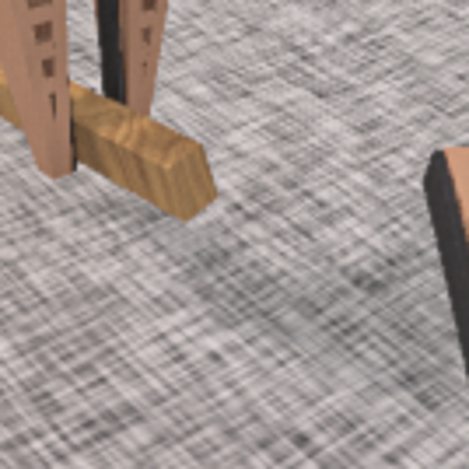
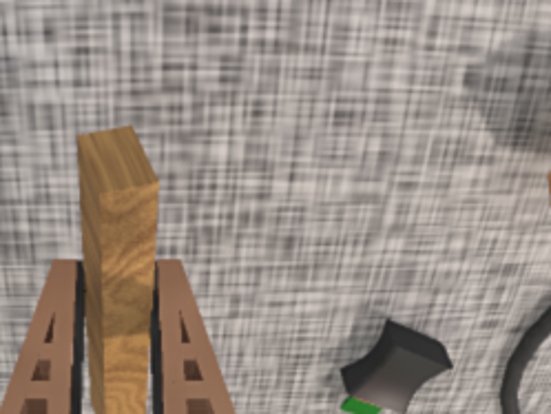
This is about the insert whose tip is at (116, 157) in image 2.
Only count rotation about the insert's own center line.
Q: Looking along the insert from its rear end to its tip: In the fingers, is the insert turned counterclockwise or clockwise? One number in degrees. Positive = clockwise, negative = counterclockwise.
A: 17
